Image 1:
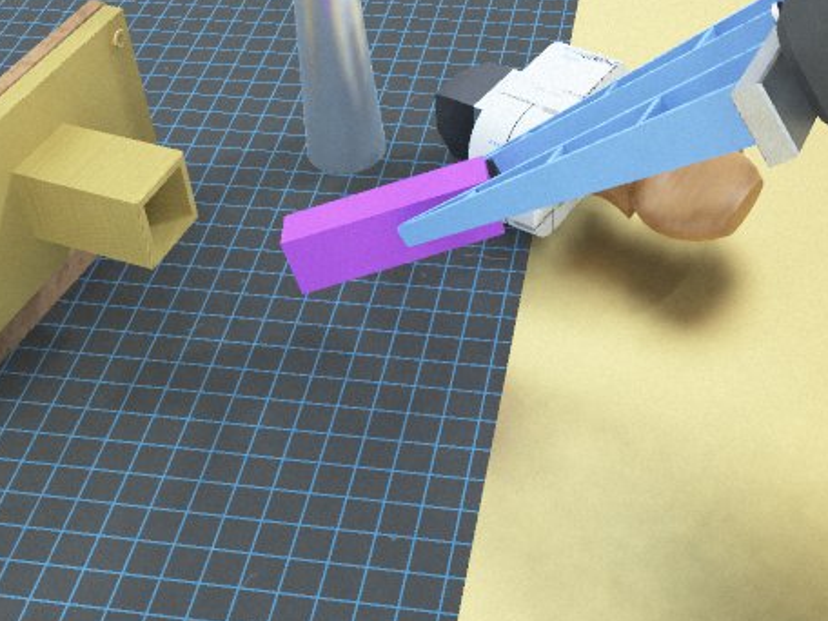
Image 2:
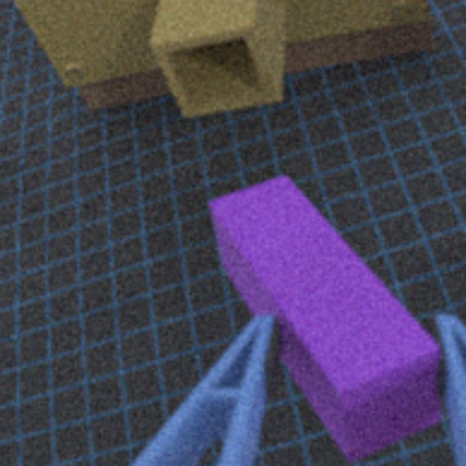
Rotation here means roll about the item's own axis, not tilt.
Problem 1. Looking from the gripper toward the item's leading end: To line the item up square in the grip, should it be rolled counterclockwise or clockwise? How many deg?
clockwise, 5°
